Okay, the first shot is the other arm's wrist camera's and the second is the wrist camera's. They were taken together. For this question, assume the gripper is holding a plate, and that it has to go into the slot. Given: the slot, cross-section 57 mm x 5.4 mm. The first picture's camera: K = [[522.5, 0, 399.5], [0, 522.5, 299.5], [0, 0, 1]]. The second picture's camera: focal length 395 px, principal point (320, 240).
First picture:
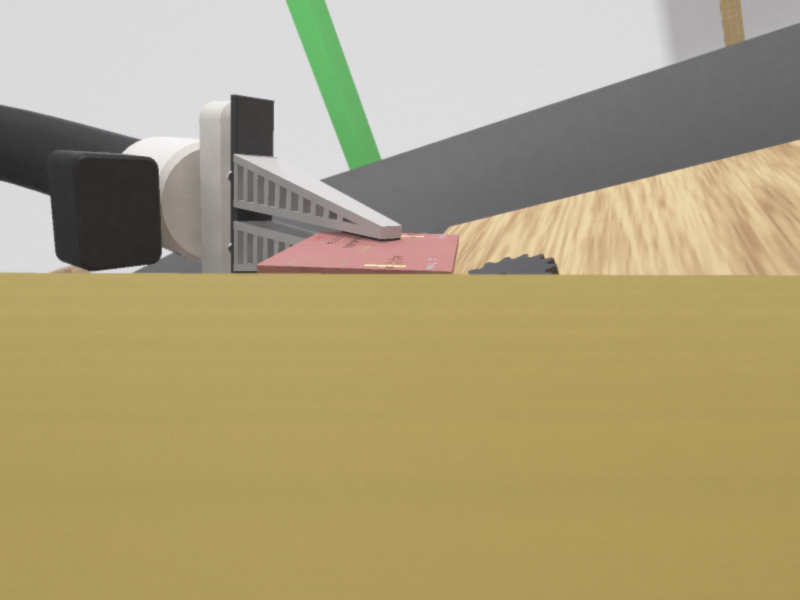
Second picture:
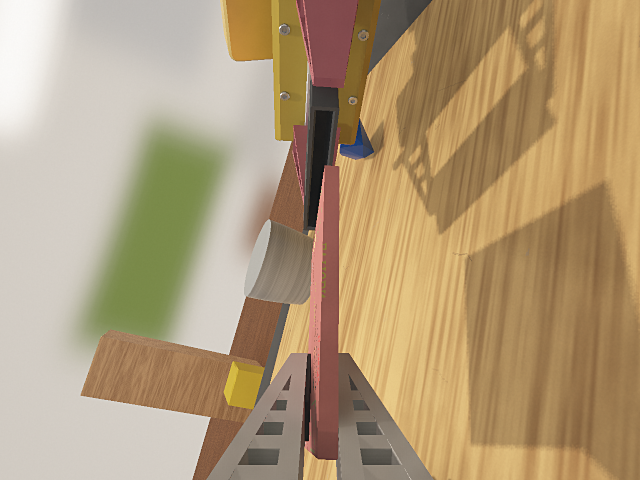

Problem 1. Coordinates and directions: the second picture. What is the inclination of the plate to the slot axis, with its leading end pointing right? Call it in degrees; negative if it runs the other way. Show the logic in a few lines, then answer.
Leading end at (323, 218)
50 mm back along its center line: (318, 385)
If it were straight, that would be at (324, 376)
The difference has a component of 5.7 px left
At about 4.01 px/mm, that's 5.7 / 4.01 = 1.4 mm
Its tail end leans asin(1.4 / 50) = 2° that way, so its leading end points right
=> 2
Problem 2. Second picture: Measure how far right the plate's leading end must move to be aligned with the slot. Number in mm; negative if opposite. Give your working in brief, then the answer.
Leading end at (323, 218), slot at (318, 178)
Gap along the axis ≈ 26.1 mm
Pushed straight in, it lands at (322, 163)
Its miss has a component of 4.1 px right
Scale that way ≈ 2.74 px/mm
Offset = 4.1 / 2.74 = 1.5 mm
=> -1.5
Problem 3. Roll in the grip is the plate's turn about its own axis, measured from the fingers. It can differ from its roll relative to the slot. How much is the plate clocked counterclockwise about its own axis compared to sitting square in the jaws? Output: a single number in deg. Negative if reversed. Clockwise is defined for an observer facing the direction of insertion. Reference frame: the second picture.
-4
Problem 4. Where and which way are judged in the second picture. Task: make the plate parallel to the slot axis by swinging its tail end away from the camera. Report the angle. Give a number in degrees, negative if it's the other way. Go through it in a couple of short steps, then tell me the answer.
If it were straight, the plate would be seen about 49° from end-on
It's seen about 61° from end-on
Its tail end leans 61 - 49 = 12° farther from the camera, so its leading end points closer to the camera
=> -12
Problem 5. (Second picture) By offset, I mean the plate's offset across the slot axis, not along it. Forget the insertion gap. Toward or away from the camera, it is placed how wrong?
Too much toward the camera
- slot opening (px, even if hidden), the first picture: (382, 294)
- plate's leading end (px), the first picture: (351, 274)
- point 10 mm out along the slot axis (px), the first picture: (380, 284)
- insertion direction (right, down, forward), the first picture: [0.07, 0.26, -0.96]
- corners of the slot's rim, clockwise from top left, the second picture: (316, 111), (333, 112), (320, 228), (307, 227)
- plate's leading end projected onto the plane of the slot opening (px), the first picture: (350, 299)
